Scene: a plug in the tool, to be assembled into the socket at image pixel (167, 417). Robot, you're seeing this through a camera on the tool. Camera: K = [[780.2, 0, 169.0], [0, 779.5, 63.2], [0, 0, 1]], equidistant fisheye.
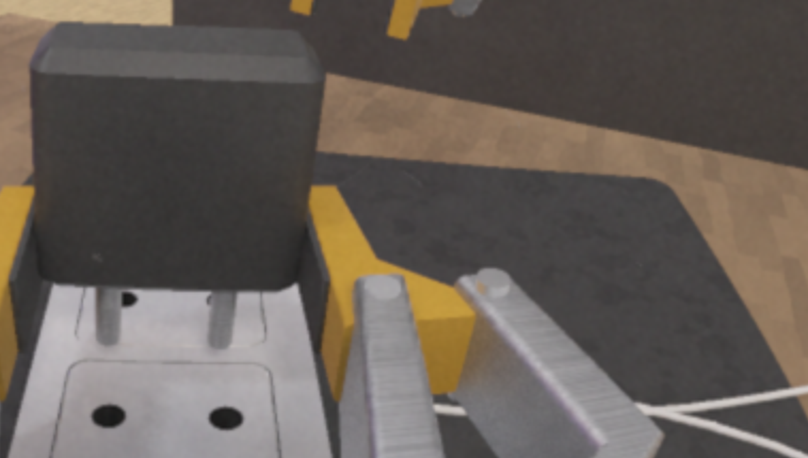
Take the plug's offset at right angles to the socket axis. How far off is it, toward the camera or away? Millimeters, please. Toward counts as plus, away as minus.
-13 mm
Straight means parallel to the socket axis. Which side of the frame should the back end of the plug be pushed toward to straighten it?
Left
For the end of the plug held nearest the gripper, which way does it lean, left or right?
right
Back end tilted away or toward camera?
toward
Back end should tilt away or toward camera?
away
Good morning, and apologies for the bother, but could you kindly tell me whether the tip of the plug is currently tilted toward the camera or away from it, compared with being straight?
Away
